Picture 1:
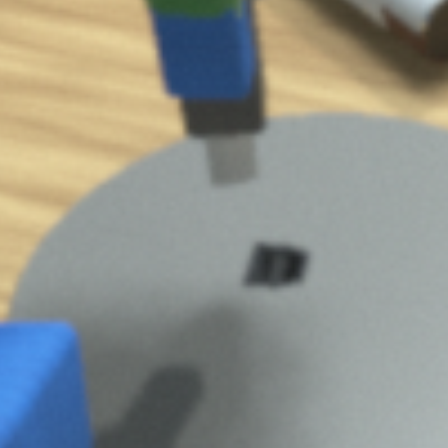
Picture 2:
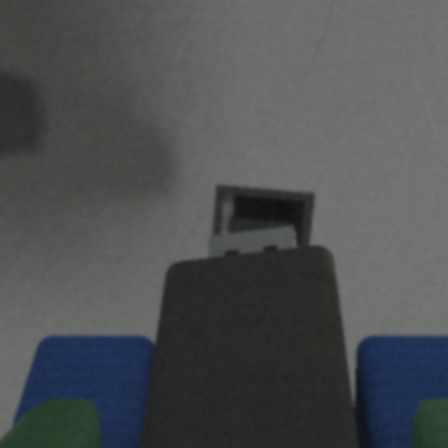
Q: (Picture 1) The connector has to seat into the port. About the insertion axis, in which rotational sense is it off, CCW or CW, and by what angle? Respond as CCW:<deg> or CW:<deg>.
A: CCW:12
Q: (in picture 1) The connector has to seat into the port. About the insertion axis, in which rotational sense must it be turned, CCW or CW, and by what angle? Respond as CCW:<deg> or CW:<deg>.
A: CW:12
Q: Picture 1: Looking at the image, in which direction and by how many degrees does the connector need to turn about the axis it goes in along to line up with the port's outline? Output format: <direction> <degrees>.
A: clockwise 12
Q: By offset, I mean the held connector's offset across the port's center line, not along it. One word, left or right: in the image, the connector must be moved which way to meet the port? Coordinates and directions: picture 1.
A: right
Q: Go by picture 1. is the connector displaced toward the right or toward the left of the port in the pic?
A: toward the left
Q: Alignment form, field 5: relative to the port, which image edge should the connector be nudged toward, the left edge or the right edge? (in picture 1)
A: Right edge
